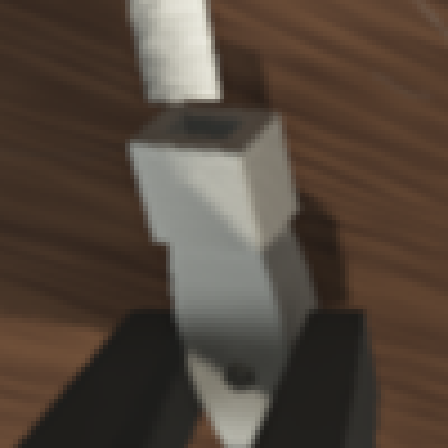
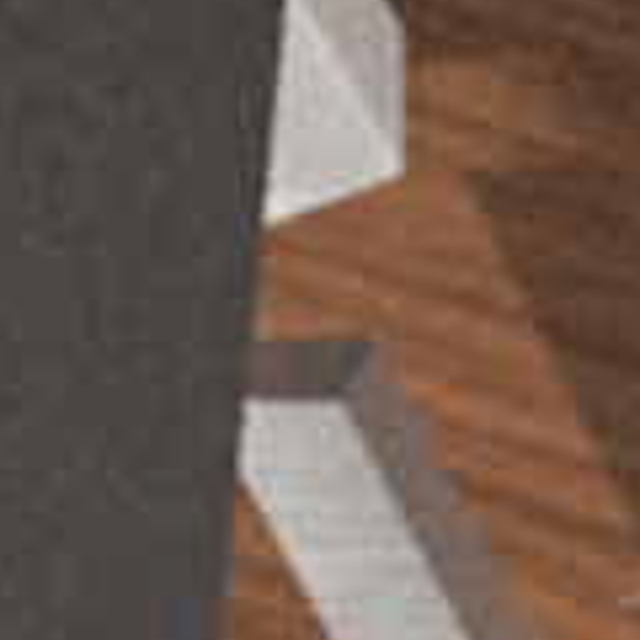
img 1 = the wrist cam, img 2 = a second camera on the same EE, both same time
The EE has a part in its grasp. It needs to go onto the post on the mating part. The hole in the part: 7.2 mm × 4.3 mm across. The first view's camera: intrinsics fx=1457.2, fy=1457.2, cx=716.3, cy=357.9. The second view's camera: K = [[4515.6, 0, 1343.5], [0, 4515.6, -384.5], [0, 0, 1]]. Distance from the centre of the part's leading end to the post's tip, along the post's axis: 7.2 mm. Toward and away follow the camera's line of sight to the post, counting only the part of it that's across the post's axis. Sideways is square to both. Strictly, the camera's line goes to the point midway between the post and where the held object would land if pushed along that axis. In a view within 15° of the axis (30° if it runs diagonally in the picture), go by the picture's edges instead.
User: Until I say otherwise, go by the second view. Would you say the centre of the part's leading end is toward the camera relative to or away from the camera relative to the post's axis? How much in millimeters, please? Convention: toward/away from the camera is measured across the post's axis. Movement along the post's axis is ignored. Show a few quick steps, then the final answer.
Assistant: The second view: leading end at [264, 153], post at [288, 368]
The first view: leading end at [204, 126], post at [184, 90]
Let g be the gap along the axis, d the offset away from the second view's camera, and s the offset to the right in the second view
s ≈ 3.2 mm
In the second view it looks 8.4 mm out along the axis: 0.78 g + 0.62 d - 0.01 s = 8.4
In the first view it looks 4.0 mm out along the axis: 0.89 g - 0.3 d - 0.34 s = 4.0
Solving: g = 7.2 mm, d = 4.5 mm
Answer: Away, 4.5 mm
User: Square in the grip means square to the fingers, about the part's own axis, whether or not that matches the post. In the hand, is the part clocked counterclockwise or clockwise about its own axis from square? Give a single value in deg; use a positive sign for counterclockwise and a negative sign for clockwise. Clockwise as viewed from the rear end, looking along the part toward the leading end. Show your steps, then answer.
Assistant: Across its leading end, its midline runs from [122, 205] to [406, 100]
Square in the fingers, that would run from [126, 186] to [404, 119]
So it's rolled about 11° counterclockwise
Answer: 11
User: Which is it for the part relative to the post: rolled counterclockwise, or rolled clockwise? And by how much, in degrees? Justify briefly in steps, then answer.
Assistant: Across its leading end, its midline runs from [122, 205] to [406, 100]
Matched to the post, that would run from [137, 162] to [395, 143]
So it's rolled about 23° counterclockwise
Answer: Counterclockwise, 23°
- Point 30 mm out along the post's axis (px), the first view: [226, 329]
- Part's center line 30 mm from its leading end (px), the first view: [257, 353]
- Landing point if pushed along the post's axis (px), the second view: [326, 273]
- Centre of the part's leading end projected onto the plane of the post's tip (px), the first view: [194, 65]
